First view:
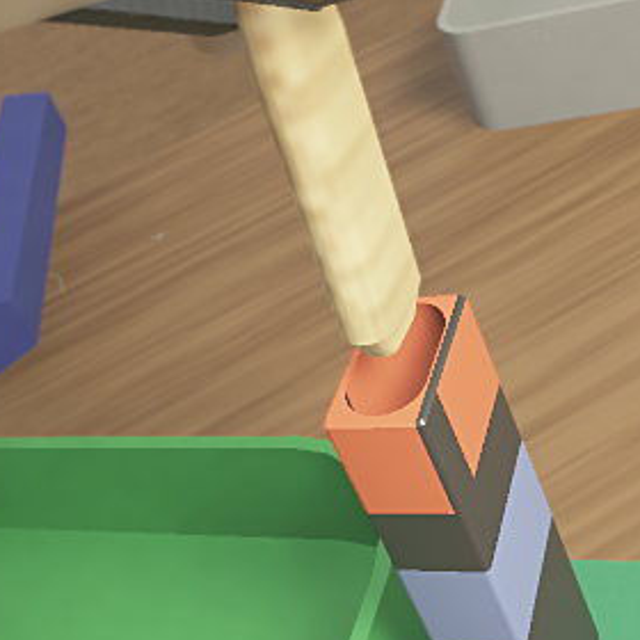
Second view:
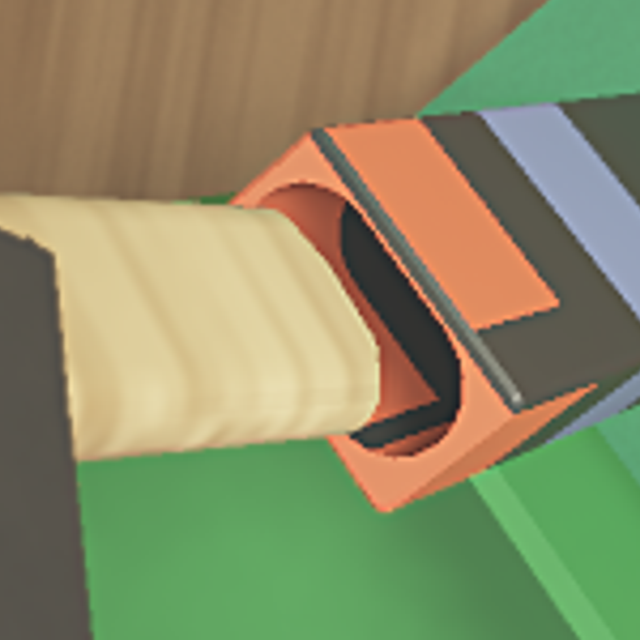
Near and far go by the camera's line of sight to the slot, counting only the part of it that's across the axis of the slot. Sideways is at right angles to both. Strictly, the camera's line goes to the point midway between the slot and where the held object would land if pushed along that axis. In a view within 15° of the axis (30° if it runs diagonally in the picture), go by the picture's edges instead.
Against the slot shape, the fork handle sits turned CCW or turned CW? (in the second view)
CW
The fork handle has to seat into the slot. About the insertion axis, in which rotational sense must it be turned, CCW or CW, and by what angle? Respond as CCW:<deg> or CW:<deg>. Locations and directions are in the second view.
CCW:1.8
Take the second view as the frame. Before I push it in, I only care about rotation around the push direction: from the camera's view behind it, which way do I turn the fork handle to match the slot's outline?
Counterclockwise
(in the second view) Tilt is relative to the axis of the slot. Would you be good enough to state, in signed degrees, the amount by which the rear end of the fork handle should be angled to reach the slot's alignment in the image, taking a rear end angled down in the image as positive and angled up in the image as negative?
+6.0°
